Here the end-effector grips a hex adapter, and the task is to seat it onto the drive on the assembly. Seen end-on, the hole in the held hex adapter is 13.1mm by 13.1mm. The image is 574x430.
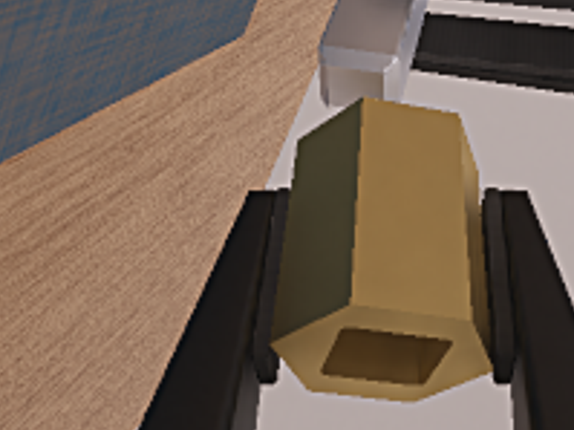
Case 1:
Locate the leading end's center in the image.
(389, 153)

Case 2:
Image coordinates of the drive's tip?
(355, 89)

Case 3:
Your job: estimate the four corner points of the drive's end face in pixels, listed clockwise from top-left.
(320, 59), (388, 69), (389, 118), (324, 108)

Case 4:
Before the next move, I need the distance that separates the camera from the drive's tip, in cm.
12.1 cm

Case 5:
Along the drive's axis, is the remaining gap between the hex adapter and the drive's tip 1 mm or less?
No

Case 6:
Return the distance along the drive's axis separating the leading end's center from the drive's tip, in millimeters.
8

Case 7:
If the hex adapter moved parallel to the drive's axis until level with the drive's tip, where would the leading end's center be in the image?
(400, 111)

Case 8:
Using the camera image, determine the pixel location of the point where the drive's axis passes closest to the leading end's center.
(341, 130)

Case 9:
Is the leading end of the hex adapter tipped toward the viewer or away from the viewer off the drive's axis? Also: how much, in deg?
2° toward

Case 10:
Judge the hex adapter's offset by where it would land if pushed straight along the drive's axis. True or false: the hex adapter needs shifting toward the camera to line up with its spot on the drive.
True

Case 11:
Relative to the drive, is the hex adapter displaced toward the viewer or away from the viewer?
Away from the viewer

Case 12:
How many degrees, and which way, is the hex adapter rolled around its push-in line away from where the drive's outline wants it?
16° clockwise.

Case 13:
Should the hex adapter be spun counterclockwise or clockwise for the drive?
Counterclockwise

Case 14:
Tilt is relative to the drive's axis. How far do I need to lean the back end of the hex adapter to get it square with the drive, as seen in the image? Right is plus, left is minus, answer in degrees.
-12°

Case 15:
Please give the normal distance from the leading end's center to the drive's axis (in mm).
8
